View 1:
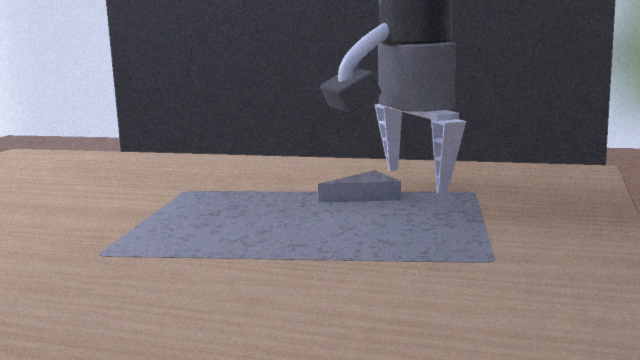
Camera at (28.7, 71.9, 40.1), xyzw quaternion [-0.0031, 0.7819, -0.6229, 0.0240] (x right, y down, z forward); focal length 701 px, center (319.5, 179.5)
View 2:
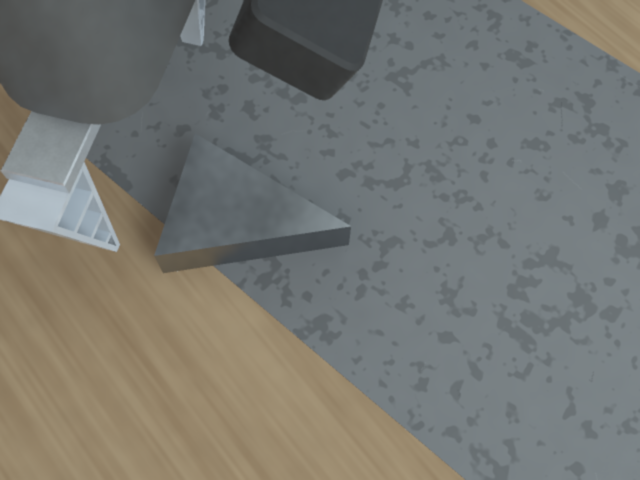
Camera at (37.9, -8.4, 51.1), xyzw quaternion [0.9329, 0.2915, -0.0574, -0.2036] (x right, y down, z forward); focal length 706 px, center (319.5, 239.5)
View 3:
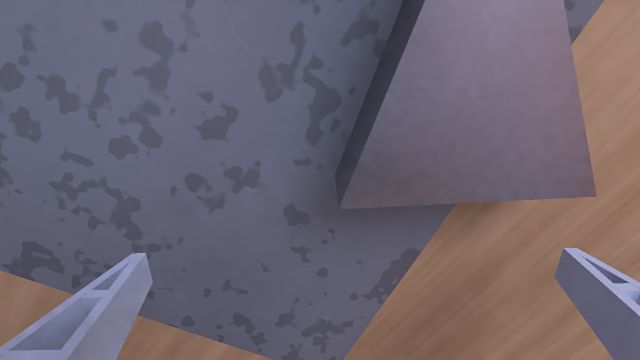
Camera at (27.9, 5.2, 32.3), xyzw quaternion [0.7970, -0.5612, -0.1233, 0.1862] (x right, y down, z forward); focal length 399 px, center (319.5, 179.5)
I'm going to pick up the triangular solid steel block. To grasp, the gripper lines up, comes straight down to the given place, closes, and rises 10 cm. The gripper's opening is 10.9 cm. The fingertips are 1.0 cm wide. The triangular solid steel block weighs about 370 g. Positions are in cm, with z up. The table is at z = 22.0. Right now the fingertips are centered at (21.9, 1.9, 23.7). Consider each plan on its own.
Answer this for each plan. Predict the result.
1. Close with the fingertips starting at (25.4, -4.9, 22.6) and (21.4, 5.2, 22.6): The fingers miss it, and close on air.
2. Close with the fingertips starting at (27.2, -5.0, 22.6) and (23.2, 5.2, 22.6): It's held firmly, and lifts cleanly.
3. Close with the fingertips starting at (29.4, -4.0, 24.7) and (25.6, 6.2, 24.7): The fingers miss it, and close on air.
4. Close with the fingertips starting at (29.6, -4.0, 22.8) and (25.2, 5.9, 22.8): It's held firmly, and lifts cleanly.
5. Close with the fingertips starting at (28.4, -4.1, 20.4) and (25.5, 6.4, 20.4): A finger hits the table on the way in.
